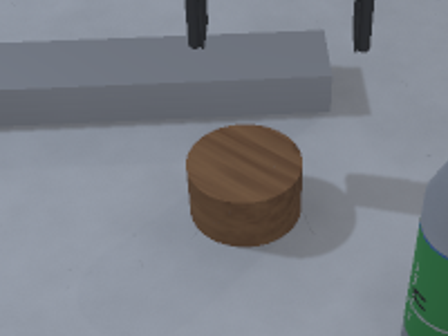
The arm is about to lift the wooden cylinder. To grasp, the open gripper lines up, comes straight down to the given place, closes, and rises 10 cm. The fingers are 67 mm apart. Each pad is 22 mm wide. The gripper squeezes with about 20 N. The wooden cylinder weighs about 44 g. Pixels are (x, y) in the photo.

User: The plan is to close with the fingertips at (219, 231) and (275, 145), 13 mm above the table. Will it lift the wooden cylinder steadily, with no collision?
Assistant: Yes
